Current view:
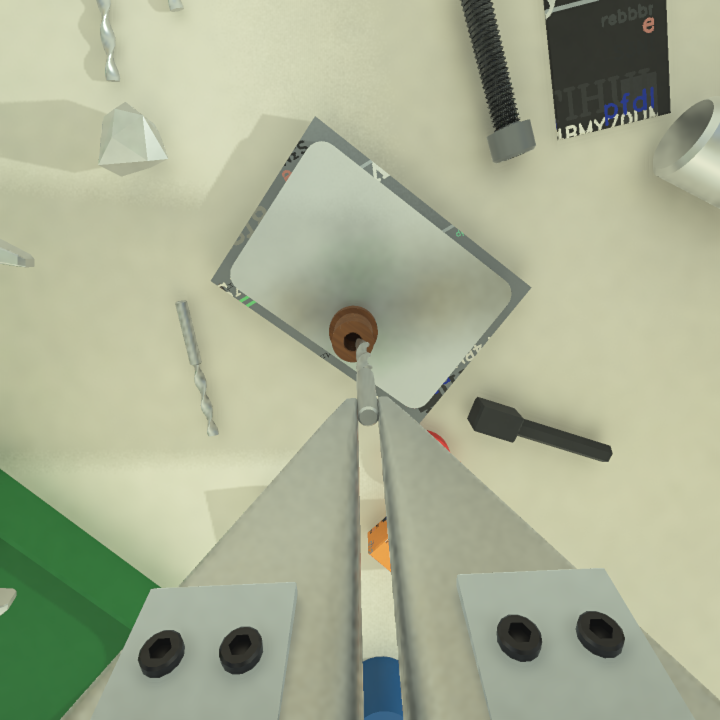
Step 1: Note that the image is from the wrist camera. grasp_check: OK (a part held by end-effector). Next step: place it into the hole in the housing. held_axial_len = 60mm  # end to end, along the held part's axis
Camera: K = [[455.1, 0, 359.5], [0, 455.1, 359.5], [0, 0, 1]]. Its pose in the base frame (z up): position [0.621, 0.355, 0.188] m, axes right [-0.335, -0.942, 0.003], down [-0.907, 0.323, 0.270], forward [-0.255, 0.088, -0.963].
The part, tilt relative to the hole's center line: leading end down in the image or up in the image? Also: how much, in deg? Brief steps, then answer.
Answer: Leading end at [362, 343]
50 mm back along its center line: [366, 399]
If it were straight, that would be at [364, 391]
The difference has a component of 7.9 px down in the image
At about 3.91 px/mm, that's 7.9 / 3.91 = 2.0 mm
Its tail end leans asin(2.0 / 50) = 2° that way, so its leading end points up in the image
Answer: Up, 2 deg

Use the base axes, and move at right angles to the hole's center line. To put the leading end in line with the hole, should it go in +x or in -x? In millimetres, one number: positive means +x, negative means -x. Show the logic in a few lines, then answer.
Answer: Move right ≈ -3.3 mm, along [-0.33, -0.94, 0.00]
Move down in the image ≈ -0.3 mm, along [-0.94, 0.33, 0.00]
x: -3.3 × -0.33 + -0.3 × -0.94 = 1.4 mm
Answer: 1.4

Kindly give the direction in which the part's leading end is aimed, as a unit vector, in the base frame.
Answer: [0.04, 0.00, -1.00]

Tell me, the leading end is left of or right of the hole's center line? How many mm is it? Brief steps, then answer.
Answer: Leading end at [362, 343], hole at [352, 342]
Gap along the axis ≈ 0.2 mm
Pushed straight in, it lands at [362, 342]
Its miss has a component of 9.6 px right
Scale that way ≈ 2.89 px/mm
Offset = 9.6 / 2.89 = 3.3 mm
Answer: Right, 3.3 mm

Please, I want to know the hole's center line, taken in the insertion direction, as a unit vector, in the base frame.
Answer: [0.00, 0.00, -1.00]

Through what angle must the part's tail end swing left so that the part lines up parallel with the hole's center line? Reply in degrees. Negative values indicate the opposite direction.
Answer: 1

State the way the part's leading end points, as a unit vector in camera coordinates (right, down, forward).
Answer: [-0.02, -0.31, 0.95]

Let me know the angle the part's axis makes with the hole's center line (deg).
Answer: 2 deg
